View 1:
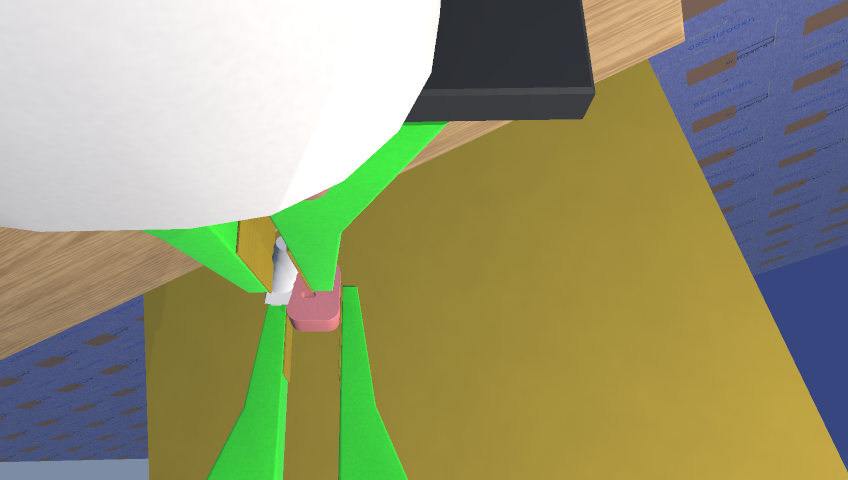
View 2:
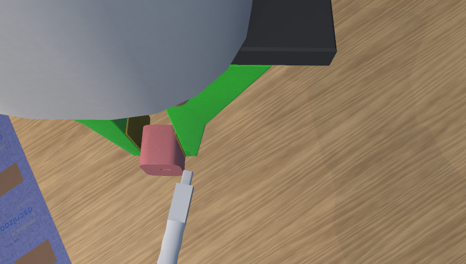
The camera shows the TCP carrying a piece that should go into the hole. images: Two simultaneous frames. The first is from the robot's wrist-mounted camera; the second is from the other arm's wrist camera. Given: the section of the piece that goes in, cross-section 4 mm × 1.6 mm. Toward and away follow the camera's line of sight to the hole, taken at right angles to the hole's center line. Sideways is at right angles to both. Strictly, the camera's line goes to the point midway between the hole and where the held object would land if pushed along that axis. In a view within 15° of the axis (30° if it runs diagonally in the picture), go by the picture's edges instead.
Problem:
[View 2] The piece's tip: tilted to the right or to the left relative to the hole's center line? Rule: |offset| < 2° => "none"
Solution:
Right
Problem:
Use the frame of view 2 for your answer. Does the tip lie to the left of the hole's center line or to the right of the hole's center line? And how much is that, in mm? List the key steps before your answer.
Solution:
Tip at (188, 171), hole at (165, 169)
Gap along the axis ≈ 1.3 mm
Pushed straight in, it lands at (188, 168)
Its miss has a component of 23.1 px to the right
Scale that way ≈ 2.57 px/mm
Offset = 23.1 / 2.57 = 9.0 mm
Final answer: Right, 9.0 mm
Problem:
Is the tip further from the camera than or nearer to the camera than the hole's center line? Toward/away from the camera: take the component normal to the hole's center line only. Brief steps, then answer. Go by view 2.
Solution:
View 2: tip at (188, 171), hole at (165, 169)
View 1: tip at (275, 302), hole at (308, 294)
Let g be the gap along the axis, d the offset away from view 2's camera, and s the offset to the right in view 2
s ≈ 9.0 mm
In view 2 it looks 0.1 mm out along the axis: 0.97 g + 0.24 d - 0.01 s = 0.1
In view 1 it looks 0.0 mm out along the axis: 0.27 g + 0.88 d + 0.39 s = 0.0
Solving: g = 1.3 mm, d = -4.4 mm
Final answer: Nearer
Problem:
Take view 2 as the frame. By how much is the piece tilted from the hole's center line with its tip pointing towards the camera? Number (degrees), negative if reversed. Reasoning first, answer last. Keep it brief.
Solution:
If it were straight, the piece would be seen about 76° from end-on
It's seen about 78° from end-on
Its tail end leans 78 - 76 = 2° further from the camera, so its tip points nearer to the camera
Final answer: 2
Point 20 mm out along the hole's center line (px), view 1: (304, 275)
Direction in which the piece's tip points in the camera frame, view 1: [-0.28, 0.33, 0.90]
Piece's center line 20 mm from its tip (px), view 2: (176, 223)
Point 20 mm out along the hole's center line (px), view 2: (161, 221)
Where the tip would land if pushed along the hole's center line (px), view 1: (275, 303)
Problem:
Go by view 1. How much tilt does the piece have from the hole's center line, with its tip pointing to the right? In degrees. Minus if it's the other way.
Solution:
-9
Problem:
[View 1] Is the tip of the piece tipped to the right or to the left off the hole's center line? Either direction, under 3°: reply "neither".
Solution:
Left
